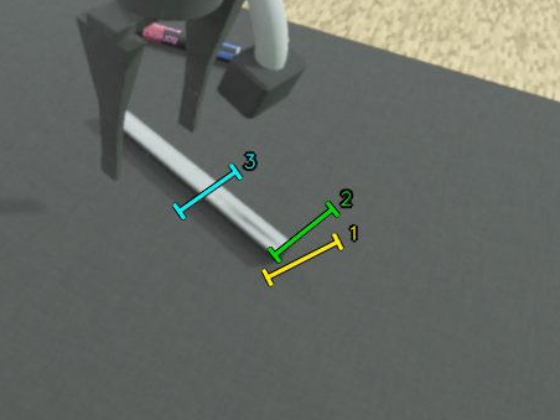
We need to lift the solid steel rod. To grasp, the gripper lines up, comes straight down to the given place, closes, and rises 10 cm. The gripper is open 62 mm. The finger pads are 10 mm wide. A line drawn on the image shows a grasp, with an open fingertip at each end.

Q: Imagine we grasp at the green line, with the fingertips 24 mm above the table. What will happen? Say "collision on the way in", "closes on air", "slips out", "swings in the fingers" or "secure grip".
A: closes on air
